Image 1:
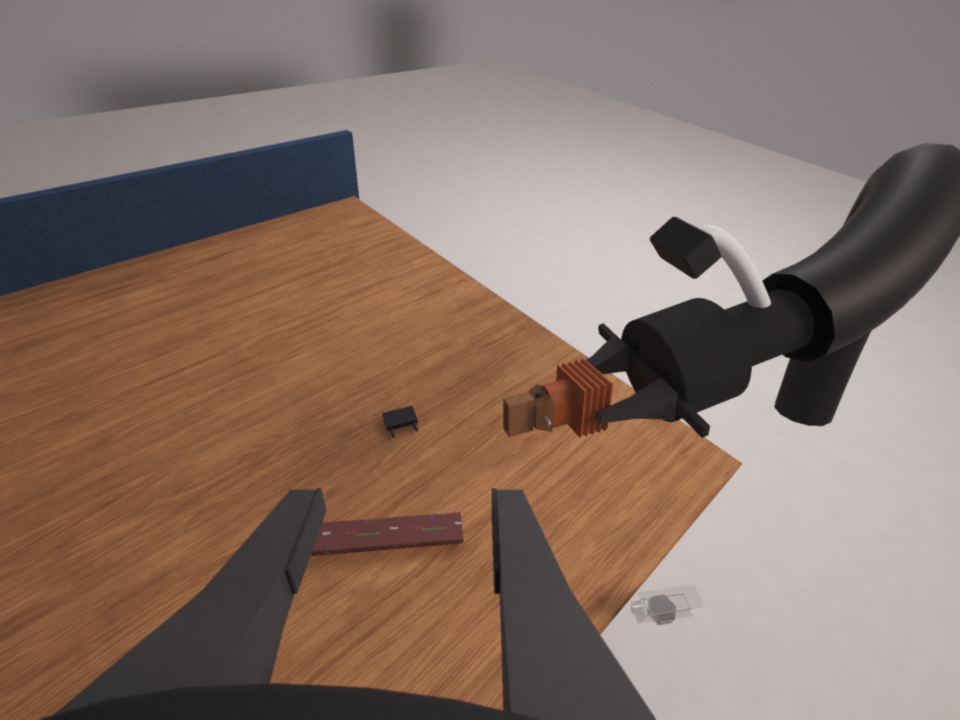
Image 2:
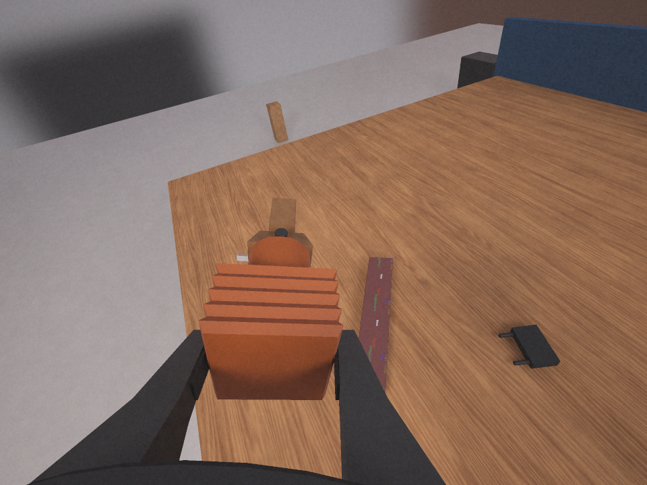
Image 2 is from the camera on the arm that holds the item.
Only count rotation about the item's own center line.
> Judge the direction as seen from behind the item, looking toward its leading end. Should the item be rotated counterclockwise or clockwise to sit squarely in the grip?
Counterclockwise
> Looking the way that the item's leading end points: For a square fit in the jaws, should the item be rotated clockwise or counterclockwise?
Counterclockwise
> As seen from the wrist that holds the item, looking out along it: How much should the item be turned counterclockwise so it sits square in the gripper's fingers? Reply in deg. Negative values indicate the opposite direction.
6
